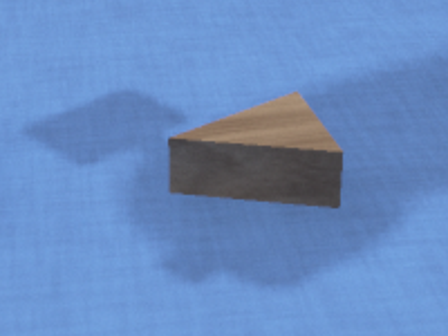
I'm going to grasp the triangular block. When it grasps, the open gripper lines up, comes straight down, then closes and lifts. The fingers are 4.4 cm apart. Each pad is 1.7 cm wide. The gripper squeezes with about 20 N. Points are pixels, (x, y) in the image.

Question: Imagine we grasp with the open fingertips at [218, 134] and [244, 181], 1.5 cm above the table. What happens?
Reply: It's held firmly, and lifts cleanly.
